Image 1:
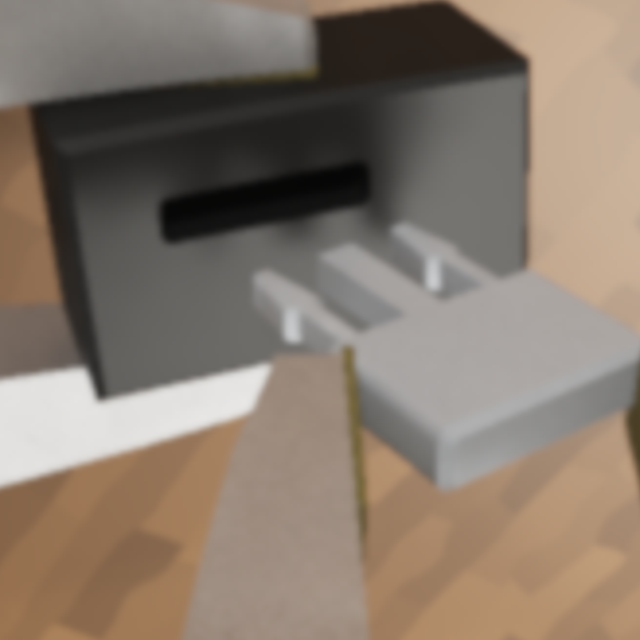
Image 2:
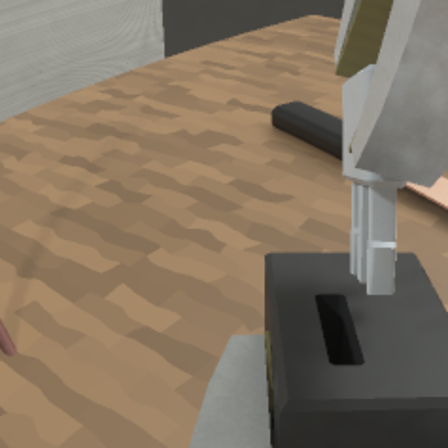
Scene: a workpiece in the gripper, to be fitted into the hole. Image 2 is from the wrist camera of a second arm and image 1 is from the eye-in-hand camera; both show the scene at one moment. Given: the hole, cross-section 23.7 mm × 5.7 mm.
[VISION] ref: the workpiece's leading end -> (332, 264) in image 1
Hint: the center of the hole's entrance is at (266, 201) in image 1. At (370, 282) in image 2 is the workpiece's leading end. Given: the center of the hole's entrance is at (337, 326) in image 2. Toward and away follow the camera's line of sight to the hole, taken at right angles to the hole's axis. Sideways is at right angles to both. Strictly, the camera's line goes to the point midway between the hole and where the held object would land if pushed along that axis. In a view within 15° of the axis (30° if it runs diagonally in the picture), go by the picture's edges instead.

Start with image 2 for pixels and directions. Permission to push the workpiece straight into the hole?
No. Swing the workpiece's rear end 3 degrees right and 16 degrees to the near side, pivoting on its tip. Move the workpiece 4.9 mm left and 6.3 mm to the near side. Then slide it straight in.
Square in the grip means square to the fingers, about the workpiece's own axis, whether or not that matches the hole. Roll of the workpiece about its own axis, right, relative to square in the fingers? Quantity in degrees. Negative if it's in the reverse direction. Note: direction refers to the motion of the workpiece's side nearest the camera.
3
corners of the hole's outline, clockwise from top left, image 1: (155, 199), (369, 158), (371, 205), (162, 246)
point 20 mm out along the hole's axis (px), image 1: (325, 286)
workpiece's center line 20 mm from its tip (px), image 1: (449, 342)
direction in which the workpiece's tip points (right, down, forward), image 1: [-0.52, -0.49, 0.70]
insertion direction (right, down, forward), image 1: [-0.27, -0.57, 0.77]
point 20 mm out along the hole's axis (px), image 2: (344, 216)
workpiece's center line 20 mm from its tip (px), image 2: (372, 166)
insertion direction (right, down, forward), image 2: [0.02, 0.80, 0.59]
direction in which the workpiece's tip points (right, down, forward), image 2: [0.02, 0.94, 0.35]
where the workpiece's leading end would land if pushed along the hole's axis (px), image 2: (367, 311)
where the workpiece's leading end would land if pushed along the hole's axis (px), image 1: (316, 242)
